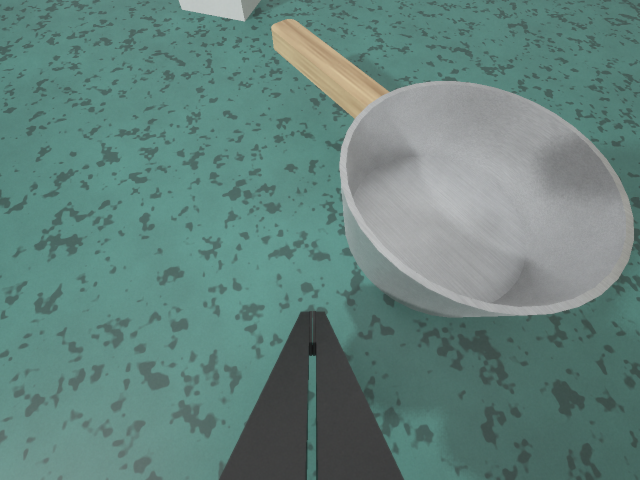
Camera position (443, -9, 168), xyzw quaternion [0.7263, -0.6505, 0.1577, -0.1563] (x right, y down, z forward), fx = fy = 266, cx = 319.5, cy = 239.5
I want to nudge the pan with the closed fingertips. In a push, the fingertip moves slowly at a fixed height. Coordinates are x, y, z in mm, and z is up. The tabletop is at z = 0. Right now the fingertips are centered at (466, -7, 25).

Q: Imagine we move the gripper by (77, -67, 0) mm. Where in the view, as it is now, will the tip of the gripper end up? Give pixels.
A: (430, 206)

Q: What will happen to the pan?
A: It slides along with almost no turn.
